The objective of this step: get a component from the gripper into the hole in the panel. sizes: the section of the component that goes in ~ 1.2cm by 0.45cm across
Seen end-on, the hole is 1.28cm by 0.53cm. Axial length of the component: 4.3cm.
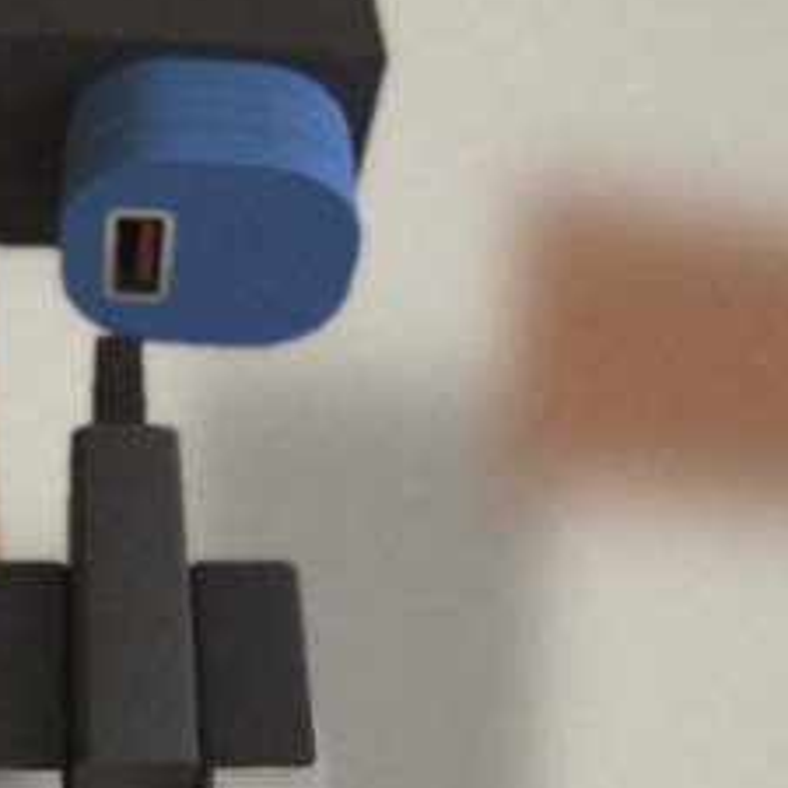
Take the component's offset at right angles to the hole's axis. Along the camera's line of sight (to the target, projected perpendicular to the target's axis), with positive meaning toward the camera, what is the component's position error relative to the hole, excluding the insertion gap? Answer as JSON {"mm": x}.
{"mm": 6.5}
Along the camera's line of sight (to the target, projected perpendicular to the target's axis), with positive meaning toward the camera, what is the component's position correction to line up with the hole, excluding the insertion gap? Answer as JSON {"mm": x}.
{"mm": -6.5}
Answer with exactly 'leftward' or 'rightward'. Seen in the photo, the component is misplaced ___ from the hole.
leftward
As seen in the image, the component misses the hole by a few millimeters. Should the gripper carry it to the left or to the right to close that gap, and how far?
To the right, 2.0 mm
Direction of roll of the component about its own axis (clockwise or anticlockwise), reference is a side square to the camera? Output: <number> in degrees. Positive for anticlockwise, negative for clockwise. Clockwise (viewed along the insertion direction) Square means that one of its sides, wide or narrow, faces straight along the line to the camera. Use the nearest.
-4
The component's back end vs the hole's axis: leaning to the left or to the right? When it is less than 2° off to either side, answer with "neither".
right
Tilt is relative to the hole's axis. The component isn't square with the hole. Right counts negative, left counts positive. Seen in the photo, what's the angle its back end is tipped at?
-4°
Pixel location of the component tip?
[115, 372]
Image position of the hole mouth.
[138, 256]
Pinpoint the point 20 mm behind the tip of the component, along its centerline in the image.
[122, 552]
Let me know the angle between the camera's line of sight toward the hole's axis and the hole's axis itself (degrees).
47
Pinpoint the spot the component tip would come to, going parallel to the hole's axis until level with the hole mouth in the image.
[121, 215]
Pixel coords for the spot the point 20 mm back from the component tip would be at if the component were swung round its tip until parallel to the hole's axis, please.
[107, 551]
